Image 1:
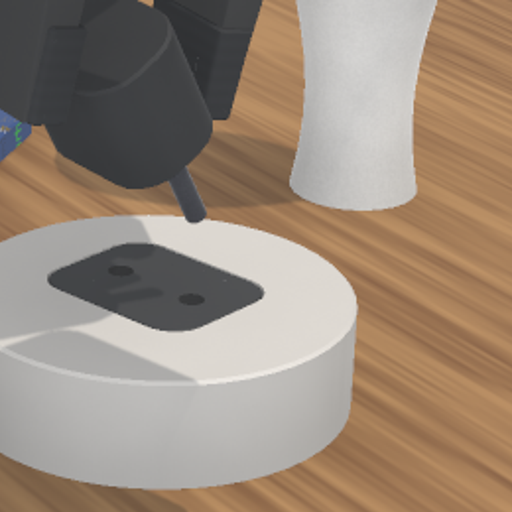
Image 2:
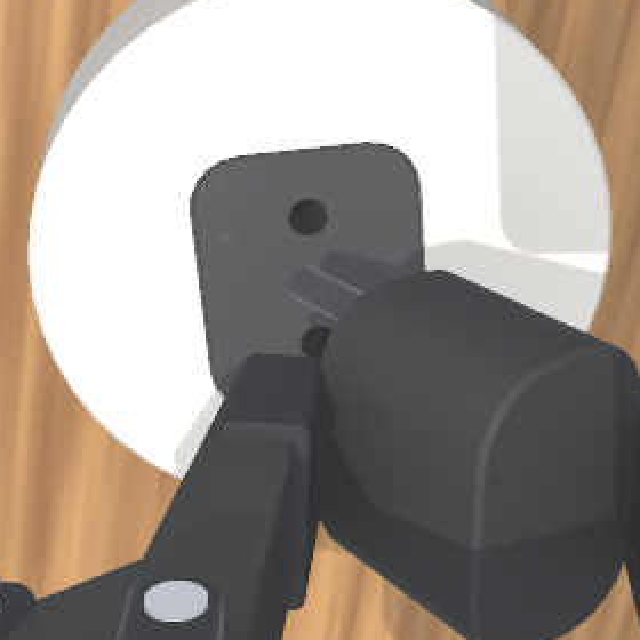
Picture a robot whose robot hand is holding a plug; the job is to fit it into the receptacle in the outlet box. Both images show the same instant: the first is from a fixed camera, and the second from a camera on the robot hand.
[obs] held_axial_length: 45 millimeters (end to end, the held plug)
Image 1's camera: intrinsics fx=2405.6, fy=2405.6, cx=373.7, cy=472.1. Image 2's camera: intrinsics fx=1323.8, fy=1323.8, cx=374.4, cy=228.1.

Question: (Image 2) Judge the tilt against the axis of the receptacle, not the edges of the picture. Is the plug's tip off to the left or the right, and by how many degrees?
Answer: The left, 30.0°
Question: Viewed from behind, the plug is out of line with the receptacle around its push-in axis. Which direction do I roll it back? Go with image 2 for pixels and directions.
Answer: Counterclockwise
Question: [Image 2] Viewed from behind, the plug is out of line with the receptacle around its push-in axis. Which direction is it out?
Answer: Clockwise
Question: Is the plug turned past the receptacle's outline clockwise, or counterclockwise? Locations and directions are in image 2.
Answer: clockwise
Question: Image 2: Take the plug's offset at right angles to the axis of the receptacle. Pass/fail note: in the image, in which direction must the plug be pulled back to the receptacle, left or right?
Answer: Right
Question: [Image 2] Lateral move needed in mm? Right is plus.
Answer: 4 mm
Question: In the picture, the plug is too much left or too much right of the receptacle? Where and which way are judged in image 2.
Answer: Too much left
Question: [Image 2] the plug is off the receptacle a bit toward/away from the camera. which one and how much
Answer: away, 1 mm
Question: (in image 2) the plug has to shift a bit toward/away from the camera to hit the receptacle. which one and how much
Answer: toward, 1 mm
